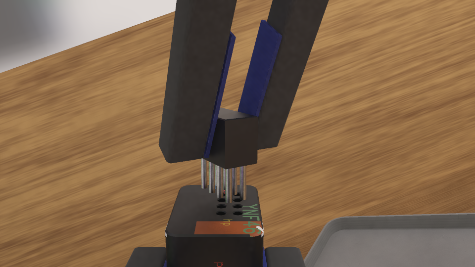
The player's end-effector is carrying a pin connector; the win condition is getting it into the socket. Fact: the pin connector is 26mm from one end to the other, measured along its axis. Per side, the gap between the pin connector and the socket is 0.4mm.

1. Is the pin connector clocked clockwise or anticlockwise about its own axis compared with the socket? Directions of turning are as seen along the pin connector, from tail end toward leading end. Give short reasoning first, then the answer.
Across its leading end, its midline runs from [213, 195] to [232, 191]
Matched to the socket, that would run from [212, 192] to [233, 192]
So it's rolled about 32° anticlockwise
So: Anticlockwise

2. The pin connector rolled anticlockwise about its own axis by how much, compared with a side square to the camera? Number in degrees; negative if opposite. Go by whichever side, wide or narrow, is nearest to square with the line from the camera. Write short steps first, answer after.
Across its leading end, its midline runs from [213, 195] to [232, 191]
Square to the camera, that would run from [212, 193] to [233, 192]
So it's rolled about 31° anticlockwise
So: 31

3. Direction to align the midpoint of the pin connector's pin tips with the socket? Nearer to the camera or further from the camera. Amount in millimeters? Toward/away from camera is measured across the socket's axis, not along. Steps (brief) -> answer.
Leading end at [222, 192], socket at [229, 202]
Gap along the axis ≈ 4.0 mm
Pushed straight in, it lands at [223, 204]
Its miss has a component of 1.7 px nearer to the camera
Scale that way ≈ 1.25 px/mm
Offset = 1.7 / 1.25 = 1.4 mm
So: Further, 1.4 mm

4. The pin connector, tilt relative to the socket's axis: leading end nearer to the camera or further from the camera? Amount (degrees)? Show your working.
Leading end at [222, 192]
20 mm back along its center line: [222, 131]
If it were straight, that would be at [222, 131]
The difference has a component of 0.4 px further from the camera
At about 0.75 px/mm, that's 0.4 / 0.75 = 0.5 mm
Its tail end leans asin(0.5 / 20) = 1° that way, so its leading end points nearer to the camera
So: Nearer, 1°

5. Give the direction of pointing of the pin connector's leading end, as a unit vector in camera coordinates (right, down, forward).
[0.00, 0.98, 0.20]

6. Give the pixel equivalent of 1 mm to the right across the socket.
3.1

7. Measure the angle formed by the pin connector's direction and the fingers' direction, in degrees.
28°
